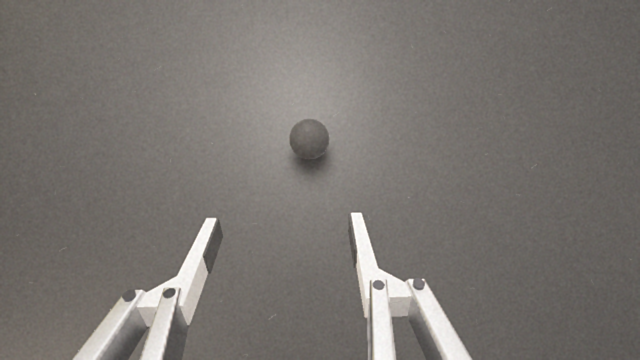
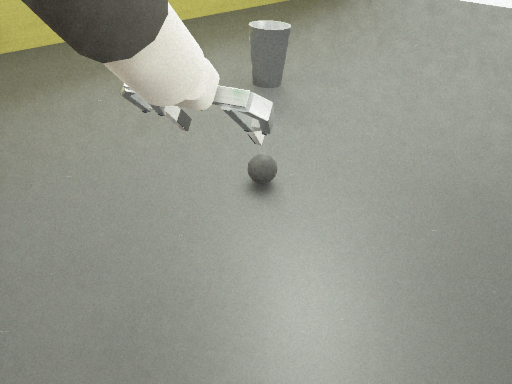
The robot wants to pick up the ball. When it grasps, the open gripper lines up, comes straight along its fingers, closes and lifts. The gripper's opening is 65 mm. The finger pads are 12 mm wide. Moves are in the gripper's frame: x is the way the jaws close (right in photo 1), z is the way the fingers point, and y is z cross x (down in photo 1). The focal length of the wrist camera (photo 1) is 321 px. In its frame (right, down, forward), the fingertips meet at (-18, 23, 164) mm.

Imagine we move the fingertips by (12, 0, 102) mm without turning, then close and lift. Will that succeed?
Yes.

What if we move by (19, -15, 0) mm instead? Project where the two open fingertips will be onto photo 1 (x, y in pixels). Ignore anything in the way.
(253, 203) and (386, 198)

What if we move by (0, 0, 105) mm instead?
(252, 139) and (334, 136)
